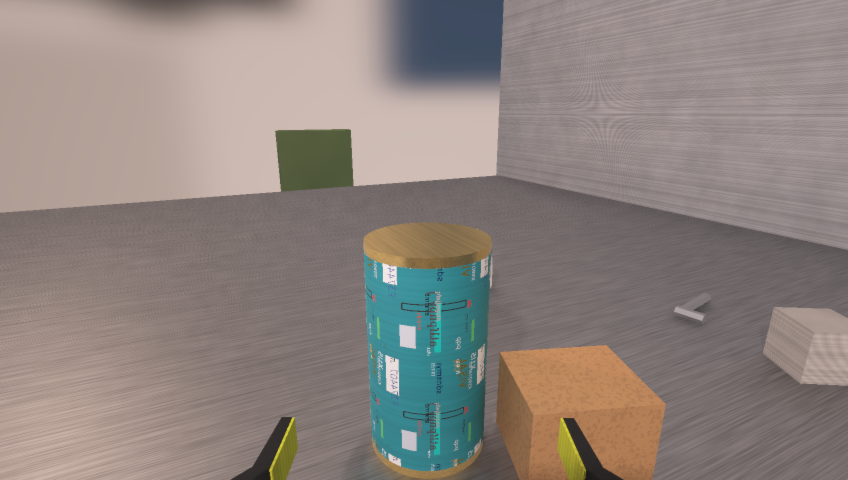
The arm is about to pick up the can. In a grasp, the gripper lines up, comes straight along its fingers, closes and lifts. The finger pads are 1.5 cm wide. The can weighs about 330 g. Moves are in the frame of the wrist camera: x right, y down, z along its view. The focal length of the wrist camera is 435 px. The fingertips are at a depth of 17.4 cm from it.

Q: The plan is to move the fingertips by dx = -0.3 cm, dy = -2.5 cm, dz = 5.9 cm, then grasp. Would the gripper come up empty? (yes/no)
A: no

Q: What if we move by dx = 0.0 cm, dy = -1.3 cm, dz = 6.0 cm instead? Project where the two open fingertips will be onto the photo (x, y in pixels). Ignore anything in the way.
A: (329, 359) and (524, 359)

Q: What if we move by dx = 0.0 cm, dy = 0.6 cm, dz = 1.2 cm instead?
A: (304, 434) and (550, 434)
